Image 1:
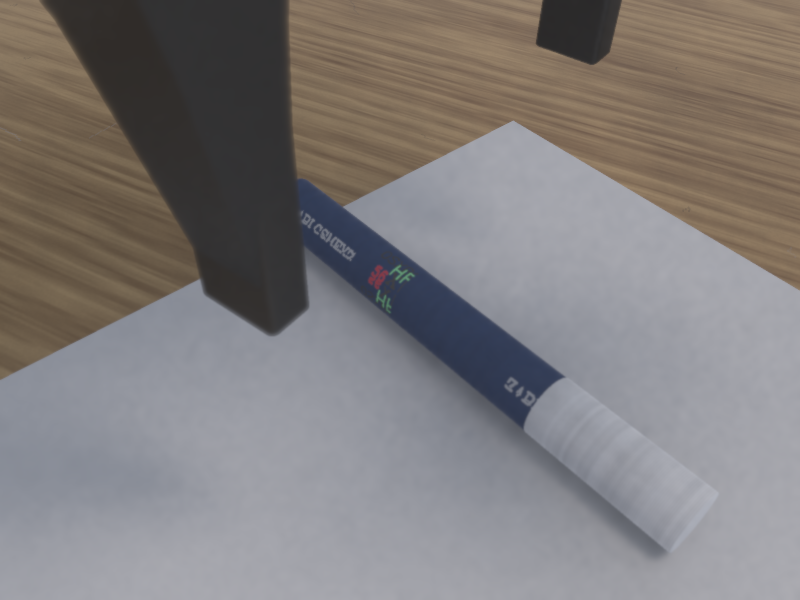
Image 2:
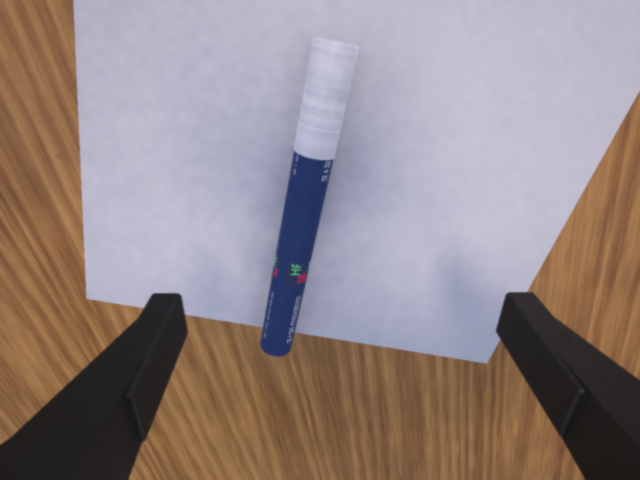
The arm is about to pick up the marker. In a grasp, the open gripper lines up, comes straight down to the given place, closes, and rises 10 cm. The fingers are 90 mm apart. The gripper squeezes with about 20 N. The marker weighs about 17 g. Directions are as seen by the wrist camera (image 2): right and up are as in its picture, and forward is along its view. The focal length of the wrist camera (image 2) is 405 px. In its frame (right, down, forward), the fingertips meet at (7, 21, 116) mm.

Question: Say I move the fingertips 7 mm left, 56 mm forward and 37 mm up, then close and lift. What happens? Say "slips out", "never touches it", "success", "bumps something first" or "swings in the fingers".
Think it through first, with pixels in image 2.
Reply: Open fingertips: (213, 202) and (425, 202)
Their height above the table: 5 mm
Way in: clear.
The fingers overlap it by 11 mm from their tips.
Width at the pads: 18 mm
Once gripped, the pads press on it head-on.
Weight: about 17 g
Center of mass: (300, 220), 7 mm horizontally from the middle of where it's gripped
The pads can hold that.
Answer: success

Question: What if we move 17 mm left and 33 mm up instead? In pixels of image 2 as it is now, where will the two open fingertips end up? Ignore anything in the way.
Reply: (124, 198) and (439, 199)

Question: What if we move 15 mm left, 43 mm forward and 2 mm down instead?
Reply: (183, 299) and (413, 298)

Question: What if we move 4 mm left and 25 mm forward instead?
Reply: (198, 300) and (457, 299)

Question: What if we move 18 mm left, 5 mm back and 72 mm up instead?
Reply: (112, 53) and (440, 57)

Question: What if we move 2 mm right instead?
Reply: (191, 313) and (506, 312)

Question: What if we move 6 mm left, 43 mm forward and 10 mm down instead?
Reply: (206, 319) and (435, 318)

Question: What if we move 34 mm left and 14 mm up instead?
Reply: (66, 264) and (383, 264)

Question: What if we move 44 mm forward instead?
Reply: (222, 294) and (450, 293)
